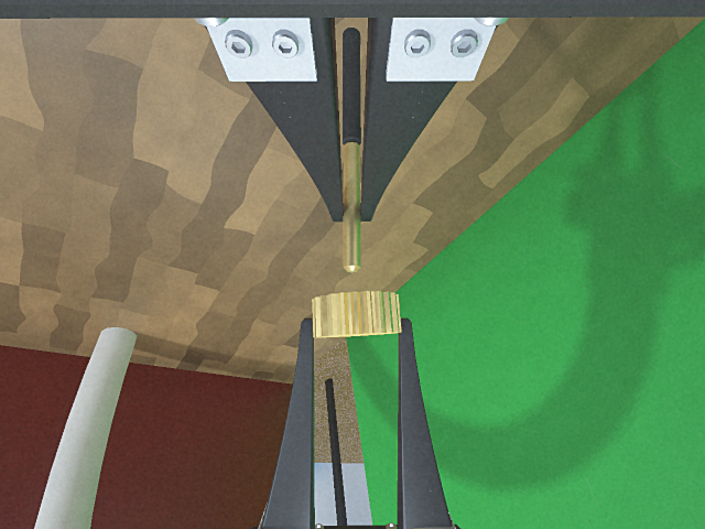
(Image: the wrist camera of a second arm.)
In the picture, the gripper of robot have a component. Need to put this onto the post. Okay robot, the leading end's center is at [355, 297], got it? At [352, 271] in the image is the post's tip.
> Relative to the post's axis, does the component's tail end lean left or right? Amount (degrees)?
3° right

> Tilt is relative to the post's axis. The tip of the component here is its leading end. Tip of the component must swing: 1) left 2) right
2

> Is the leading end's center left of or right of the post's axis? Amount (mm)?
1.2 mm right

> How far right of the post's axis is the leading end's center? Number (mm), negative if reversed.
+1.2
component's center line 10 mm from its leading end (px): [356, 323]
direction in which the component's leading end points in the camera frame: [-0.06, -0.97, 0.23]

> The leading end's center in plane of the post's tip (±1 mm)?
no
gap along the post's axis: 9.6 mm
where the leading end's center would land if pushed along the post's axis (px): [355, 274]
